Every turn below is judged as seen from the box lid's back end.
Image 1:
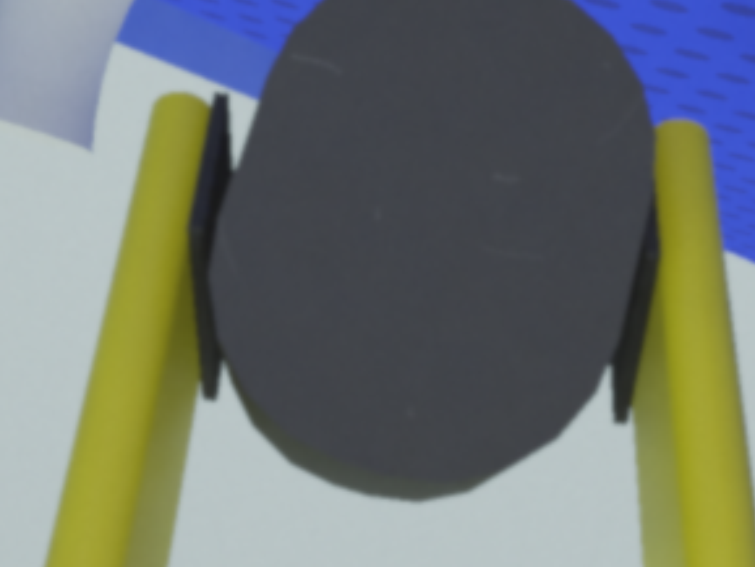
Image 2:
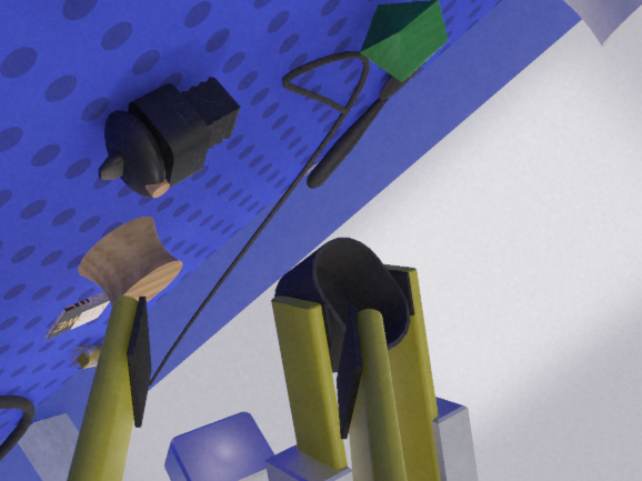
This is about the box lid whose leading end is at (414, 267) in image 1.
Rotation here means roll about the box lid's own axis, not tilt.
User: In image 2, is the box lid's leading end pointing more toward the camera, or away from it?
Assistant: toward
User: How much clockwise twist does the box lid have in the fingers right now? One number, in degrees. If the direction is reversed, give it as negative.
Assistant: 13
